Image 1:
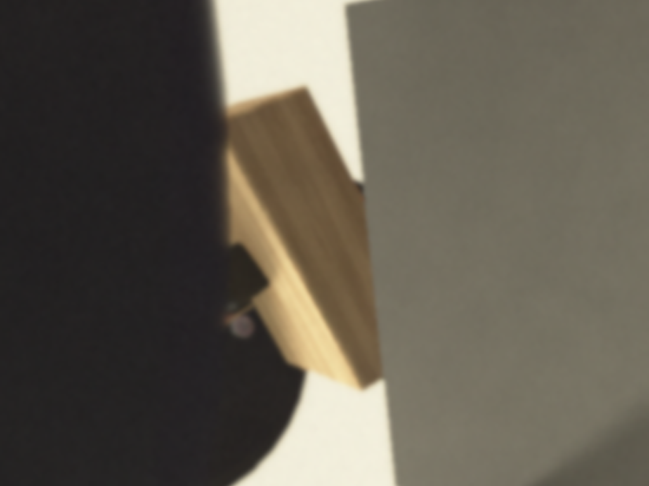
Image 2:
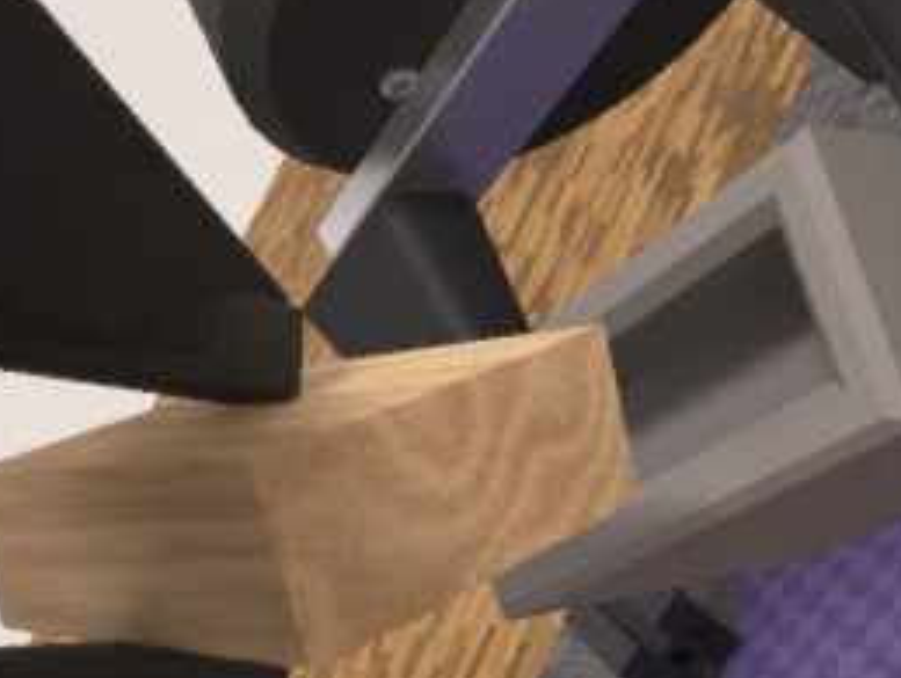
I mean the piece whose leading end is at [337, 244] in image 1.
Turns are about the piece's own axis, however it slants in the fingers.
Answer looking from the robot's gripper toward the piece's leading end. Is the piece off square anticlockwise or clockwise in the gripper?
anticlockwise
